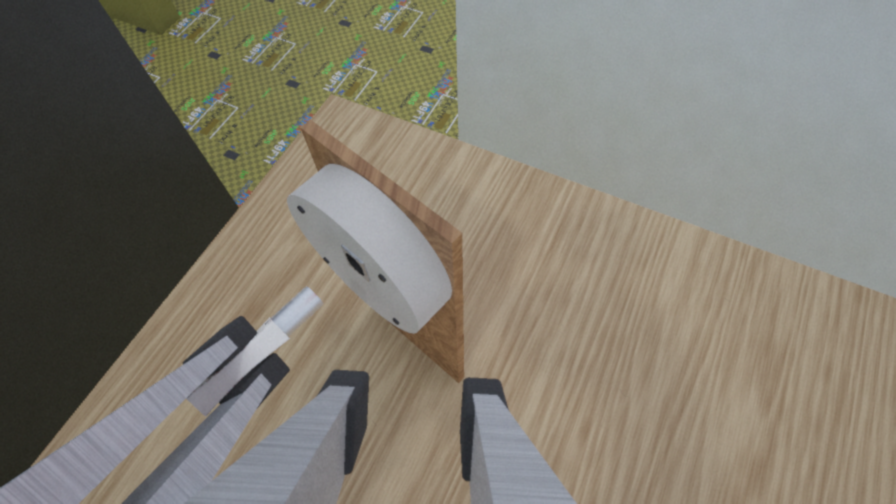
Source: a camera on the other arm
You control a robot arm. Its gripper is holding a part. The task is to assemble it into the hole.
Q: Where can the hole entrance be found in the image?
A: (354, 264)
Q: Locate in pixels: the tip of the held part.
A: (314, 295)
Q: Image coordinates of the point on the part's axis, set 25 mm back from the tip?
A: (268, 337)
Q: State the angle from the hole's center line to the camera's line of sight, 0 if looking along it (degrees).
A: 78
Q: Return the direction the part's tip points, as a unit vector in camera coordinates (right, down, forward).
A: [0.68, -0.67, 0.30]
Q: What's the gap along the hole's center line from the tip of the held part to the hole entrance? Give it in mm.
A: 21.8 mm
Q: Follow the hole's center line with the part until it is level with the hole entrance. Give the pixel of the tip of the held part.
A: (352, 260)
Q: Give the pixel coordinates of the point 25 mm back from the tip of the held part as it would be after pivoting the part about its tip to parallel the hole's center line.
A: (267, 337)
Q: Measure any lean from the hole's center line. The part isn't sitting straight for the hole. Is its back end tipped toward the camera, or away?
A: Away
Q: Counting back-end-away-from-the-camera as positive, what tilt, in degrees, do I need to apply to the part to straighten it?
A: -3 degrees
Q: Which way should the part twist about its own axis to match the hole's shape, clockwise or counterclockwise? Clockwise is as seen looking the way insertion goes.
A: counterclockwise
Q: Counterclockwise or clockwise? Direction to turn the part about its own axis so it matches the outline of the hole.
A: counterclockwise
